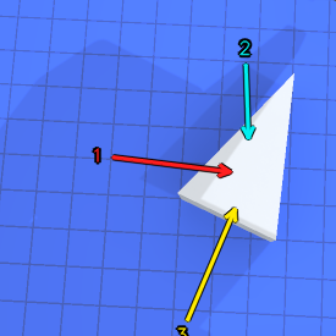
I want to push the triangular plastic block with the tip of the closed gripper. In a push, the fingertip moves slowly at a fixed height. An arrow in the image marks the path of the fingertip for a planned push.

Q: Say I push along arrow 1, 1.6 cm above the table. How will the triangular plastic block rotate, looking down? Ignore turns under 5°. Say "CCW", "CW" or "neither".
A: CCW
